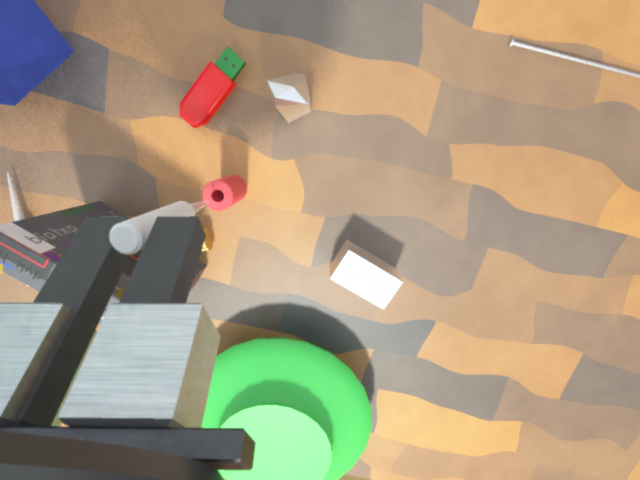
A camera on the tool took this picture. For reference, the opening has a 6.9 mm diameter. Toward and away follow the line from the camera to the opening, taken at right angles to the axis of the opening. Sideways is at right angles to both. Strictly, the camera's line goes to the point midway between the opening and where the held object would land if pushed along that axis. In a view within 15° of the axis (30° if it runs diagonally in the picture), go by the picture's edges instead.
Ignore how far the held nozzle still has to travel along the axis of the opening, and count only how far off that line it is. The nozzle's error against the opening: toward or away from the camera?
Away

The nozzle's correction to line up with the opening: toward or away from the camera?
Toward

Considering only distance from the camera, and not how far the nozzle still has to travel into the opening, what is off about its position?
It is too far from the camera
